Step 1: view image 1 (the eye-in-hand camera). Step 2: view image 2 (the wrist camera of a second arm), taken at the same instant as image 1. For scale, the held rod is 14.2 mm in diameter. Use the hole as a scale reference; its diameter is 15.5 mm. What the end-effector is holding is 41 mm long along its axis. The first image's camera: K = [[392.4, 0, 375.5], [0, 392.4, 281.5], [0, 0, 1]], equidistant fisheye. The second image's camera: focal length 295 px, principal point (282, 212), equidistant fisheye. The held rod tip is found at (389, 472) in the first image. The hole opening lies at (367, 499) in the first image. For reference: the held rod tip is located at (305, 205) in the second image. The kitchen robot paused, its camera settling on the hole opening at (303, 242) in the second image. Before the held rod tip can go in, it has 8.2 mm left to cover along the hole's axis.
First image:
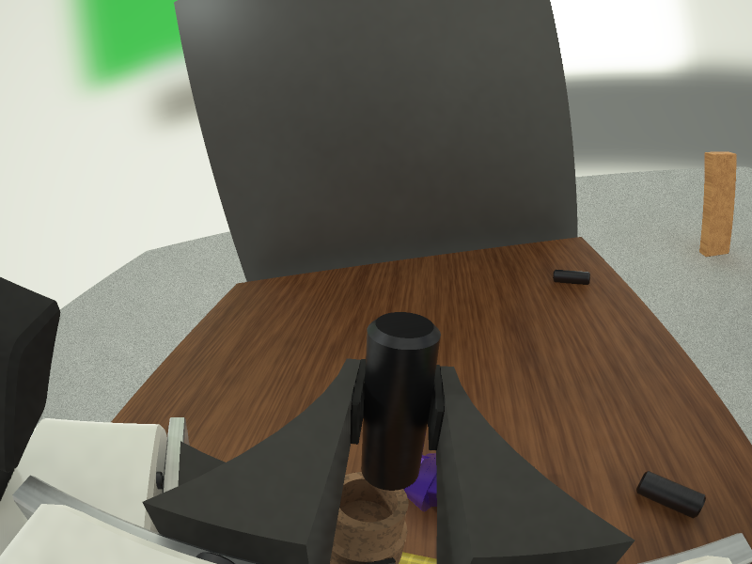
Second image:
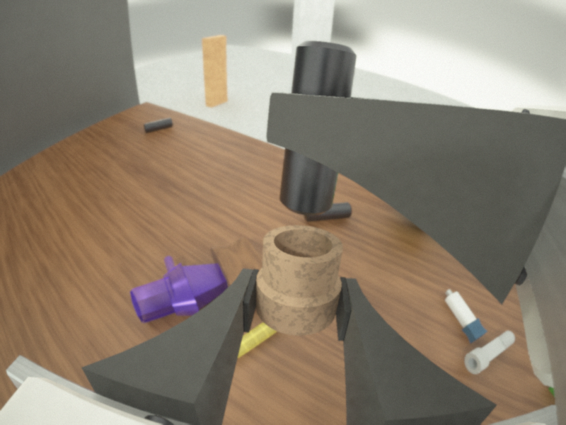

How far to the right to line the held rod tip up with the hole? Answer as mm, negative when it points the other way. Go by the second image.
0.4

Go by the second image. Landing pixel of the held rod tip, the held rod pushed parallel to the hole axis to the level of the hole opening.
(302, 233)

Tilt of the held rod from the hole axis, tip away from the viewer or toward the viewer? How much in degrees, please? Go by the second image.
Away, 4°

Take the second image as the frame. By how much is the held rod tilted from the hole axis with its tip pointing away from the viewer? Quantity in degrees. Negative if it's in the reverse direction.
4

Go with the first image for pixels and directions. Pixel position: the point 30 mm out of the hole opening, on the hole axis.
(379, 405)

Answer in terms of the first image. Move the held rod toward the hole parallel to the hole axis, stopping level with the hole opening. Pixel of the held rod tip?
(386, 494)

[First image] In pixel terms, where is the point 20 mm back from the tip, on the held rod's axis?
(396, 411)

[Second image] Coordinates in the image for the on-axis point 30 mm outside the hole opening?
(314, 125)

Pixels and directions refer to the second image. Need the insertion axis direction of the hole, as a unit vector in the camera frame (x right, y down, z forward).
[-0.06, 0.92, 0.38]

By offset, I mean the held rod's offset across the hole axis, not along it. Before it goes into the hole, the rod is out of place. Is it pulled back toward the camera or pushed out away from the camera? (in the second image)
Pushed out

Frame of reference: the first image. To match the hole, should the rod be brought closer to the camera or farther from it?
Closer

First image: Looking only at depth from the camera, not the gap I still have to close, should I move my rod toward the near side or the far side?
Toward the near side.
